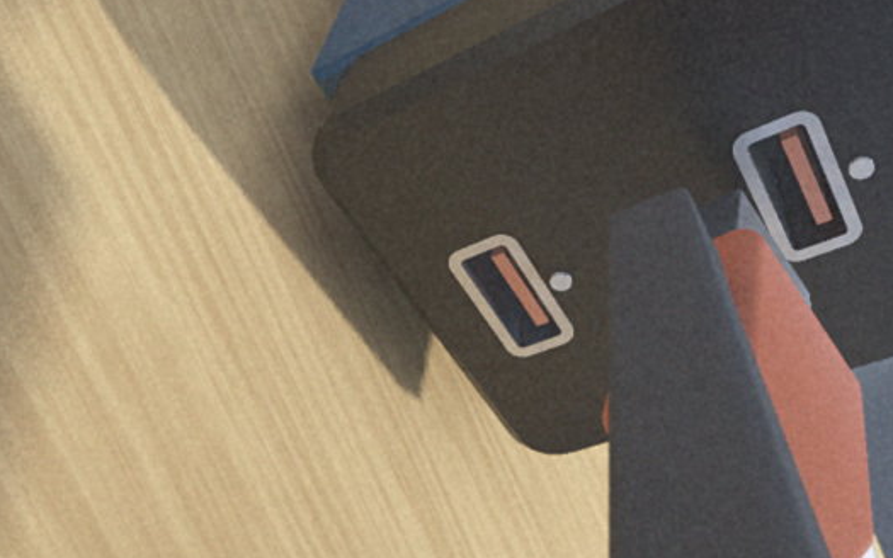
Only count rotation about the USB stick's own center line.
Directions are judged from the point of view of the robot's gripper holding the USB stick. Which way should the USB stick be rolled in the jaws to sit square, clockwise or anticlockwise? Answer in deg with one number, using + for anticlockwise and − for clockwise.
-11.6

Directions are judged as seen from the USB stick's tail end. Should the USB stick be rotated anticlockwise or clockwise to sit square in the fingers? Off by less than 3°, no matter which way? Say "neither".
Clockwise

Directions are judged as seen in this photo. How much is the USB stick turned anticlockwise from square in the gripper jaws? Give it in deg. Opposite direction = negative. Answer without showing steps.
11.6

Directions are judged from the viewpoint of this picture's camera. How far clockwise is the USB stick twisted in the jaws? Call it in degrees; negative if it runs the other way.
-11.6
